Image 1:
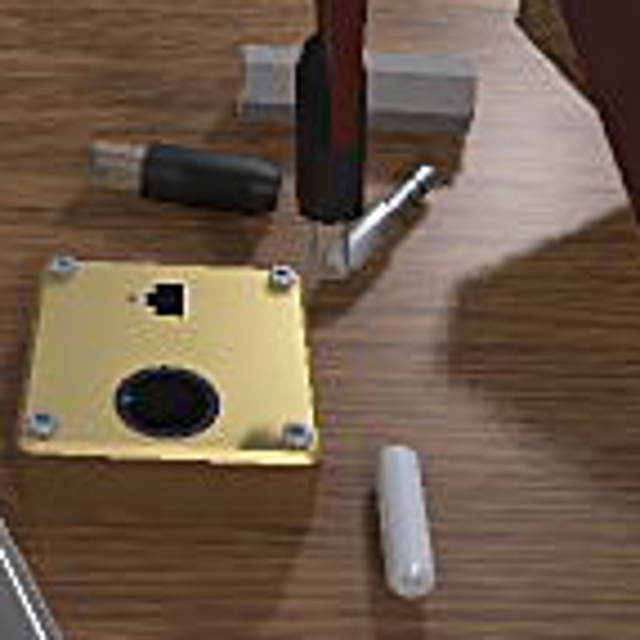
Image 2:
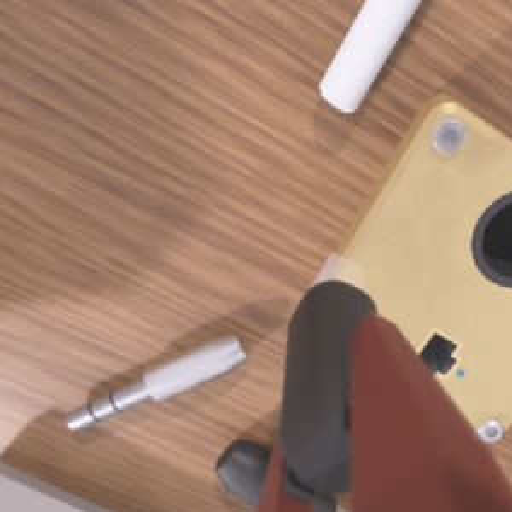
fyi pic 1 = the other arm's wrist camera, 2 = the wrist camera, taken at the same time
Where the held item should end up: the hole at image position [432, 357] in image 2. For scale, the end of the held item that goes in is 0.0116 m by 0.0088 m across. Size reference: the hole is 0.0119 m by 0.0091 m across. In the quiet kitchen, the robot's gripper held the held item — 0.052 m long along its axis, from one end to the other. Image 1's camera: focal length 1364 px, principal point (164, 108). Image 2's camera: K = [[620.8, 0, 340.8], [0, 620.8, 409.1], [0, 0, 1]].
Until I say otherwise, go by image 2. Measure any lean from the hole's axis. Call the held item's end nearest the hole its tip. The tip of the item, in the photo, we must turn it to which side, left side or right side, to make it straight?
right

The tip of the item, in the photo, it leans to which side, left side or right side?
left

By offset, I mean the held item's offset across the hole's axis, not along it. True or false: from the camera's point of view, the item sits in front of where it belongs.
True

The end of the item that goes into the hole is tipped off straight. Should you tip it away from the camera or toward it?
away

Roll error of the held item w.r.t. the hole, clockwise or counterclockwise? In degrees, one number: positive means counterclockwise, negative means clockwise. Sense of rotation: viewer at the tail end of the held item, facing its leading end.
0
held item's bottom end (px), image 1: (329, 265)
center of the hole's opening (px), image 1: (169, 300)
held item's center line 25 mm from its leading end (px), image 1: (330, 163)
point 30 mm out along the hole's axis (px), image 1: (175, 189)
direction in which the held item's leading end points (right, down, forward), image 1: [0.05, 0.89, 0.46]
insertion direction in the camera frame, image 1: [-0.04, 0.87, 0.50]
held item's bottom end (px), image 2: (331, 283)
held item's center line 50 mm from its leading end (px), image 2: (335, 453)
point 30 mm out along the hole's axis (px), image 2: (445, 426)
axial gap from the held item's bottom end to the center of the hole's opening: 19.6 mm
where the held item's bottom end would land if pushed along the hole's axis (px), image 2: (336, 250)
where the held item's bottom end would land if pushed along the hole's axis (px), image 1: (320, 337)

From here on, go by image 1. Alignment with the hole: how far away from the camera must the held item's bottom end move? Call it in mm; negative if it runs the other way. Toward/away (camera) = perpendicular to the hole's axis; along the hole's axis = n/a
+7.8

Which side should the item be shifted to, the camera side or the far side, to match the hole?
The far side, 7.8 mm.
